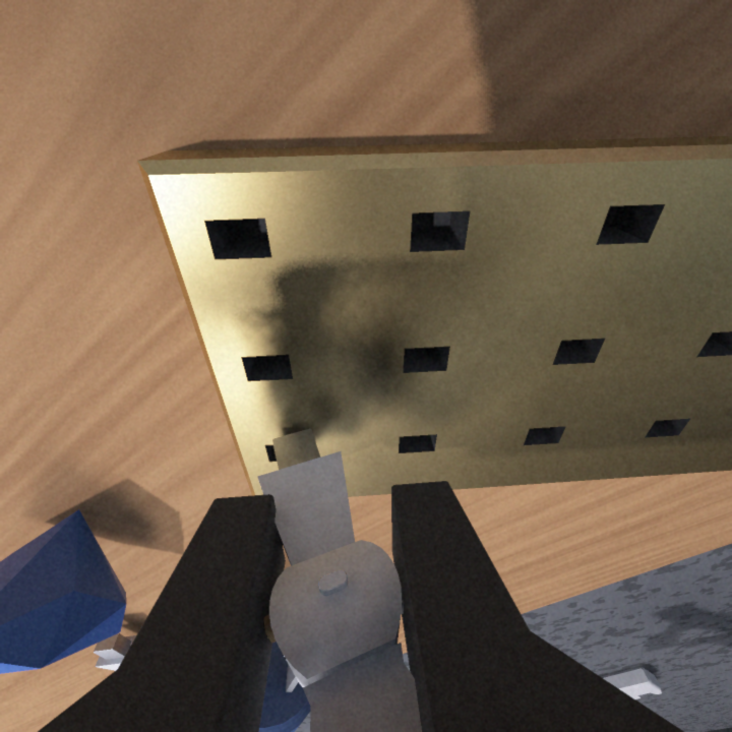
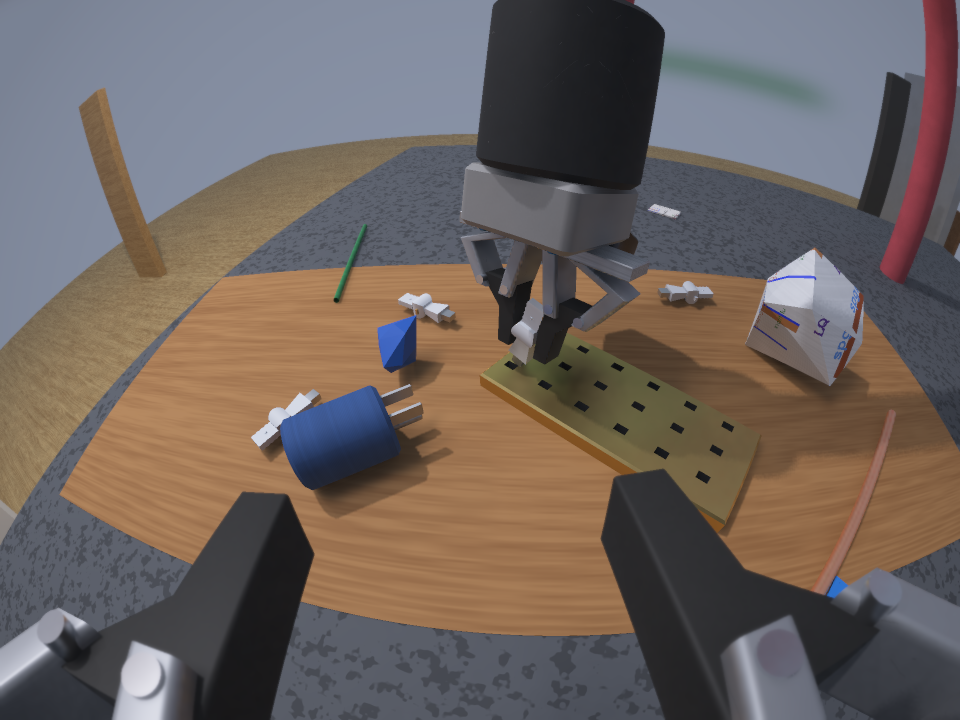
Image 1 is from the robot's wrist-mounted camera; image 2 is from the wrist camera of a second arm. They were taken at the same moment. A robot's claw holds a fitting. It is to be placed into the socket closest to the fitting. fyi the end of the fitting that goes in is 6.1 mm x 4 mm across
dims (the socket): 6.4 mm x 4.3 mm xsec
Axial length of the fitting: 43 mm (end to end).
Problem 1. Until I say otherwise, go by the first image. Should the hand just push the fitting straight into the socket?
No. Swing the fitting's rear end 16° left, pivoting on its tip. Shift the fitting 0.9 mm left and 4.0 mm farther from the camera. Then guide it straight in.
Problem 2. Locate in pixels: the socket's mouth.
(286, 452)
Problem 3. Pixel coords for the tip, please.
(293, 441)
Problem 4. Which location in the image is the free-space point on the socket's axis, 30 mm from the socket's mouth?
(254, 687)
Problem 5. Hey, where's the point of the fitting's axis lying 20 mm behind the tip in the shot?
(326, 566)
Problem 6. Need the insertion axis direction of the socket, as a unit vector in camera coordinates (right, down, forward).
[-0.07, -0.59, 0.80]
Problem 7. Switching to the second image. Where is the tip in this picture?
(518, 361)
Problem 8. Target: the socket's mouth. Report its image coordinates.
(511, 365)
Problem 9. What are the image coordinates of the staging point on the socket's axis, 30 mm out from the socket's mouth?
(510, 318)
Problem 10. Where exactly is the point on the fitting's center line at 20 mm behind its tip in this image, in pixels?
(526, 338)
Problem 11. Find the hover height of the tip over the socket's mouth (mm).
1.0
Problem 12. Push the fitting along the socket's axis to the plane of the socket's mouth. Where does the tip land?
(518, 363)
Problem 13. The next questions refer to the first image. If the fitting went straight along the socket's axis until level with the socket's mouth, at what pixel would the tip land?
(294, 436)
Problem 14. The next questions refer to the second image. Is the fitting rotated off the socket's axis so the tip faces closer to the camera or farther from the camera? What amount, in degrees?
12° farther
